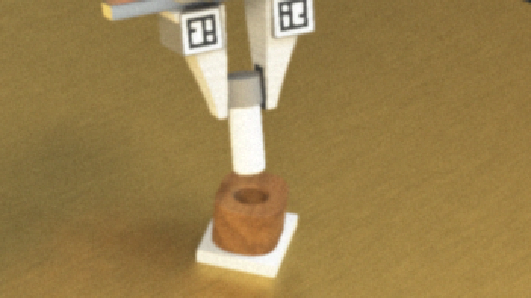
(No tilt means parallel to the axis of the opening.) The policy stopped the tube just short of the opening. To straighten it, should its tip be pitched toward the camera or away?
Its tip should be pitched away from the camera.
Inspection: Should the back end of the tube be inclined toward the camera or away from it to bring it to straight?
The back end should be inclined 15° toward the camera.
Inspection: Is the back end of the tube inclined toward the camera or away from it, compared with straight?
The back end is inclined 15° away from the camera.
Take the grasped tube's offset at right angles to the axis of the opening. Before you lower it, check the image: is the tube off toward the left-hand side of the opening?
Yes
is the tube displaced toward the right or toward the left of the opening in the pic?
toward the left
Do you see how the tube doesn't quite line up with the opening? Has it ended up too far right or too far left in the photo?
It's ended up too far left.
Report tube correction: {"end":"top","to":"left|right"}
{"end":"top","to":"right"}
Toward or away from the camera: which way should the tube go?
Toward the camera
